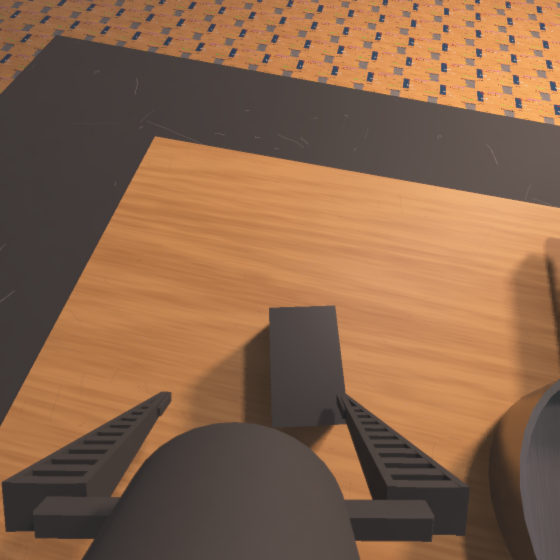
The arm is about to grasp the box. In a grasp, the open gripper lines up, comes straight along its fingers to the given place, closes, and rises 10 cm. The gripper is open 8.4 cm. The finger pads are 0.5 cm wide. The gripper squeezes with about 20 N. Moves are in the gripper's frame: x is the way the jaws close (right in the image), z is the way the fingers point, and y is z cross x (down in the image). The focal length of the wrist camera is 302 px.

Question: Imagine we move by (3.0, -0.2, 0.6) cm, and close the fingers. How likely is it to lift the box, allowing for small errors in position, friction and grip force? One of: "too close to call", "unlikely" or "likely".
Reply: unlikely

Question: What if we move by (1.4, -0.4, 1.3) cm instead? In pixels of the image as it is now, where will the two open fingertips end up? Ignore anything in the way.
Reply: (204, 377) and (356, 380)

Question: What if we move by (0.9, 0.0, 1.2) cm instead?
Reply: (195, 385) and (347, 387)

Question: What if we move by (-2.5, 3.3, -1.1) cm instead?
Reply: (113, 471) and (287, 473)

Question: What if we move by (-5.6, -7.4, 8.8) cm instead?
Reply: (136, 247) and (245, 249)
